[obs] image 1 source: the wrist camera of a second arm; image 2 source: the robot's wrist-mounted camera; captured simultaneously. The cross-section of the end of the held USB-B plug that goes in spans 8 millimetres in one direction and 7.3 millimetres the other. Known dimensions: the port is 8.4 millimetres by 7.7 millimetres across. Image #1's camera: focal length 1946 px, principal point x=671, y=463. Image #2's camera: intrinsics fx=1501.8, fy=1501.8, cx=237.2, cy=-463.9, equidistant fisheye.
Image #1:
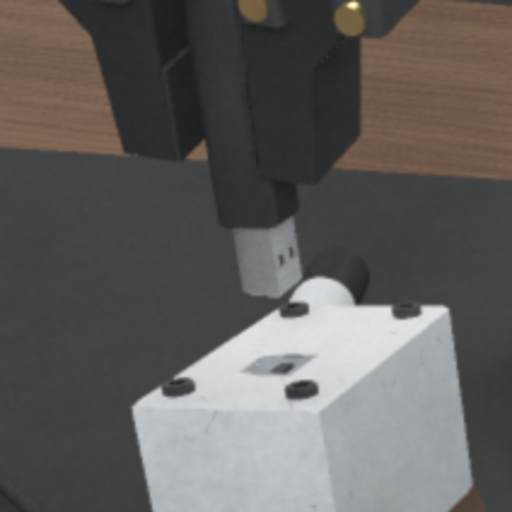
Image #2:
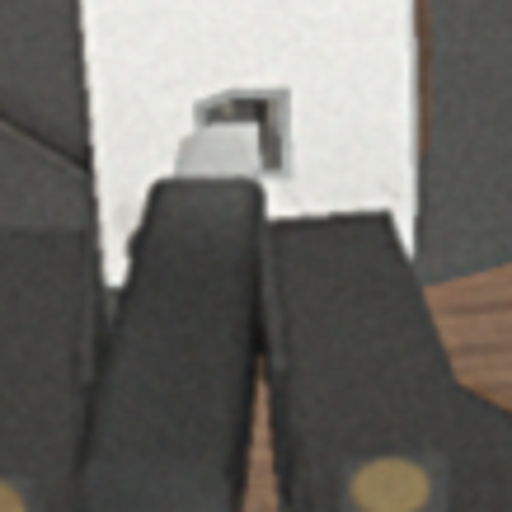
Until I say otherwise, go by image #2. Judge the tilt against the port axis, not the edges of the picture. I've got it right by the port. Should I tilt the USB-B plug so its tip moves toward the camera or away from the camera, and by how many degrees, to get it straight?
Tip away from the camera, 3°

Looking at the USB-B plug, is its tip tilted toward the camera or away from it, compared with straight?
toward

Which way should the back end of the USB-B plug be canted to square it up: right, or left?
It should be canted left.

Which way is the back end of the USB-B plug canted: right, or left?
It's canted right.
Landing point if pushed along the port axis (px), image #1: x=283, y=358
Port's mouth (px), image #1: x=277, y=364
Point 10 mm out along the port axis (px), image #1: x=267, y=307
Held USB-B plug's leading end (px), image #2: x=221, y=160

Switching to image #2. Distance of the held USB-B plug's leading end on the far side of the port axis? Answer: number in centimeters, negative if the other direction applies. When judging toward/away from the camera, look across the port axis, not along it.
-0.3

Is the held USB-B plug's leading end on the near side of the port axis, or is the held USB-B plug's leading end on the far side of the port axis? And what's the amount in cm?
Near side, 0.3 cm
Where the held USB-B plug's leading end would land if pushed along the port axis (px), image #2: x=237, y=109
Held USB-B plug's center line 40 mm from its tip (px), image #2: x=174, y=424
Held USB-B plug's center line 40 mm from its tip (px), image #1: x=232, y=46
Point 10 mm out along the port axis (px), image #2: x=230, y=177
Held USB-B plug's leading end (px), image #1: x=271, y=287
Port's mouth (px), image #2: x=243, y=135
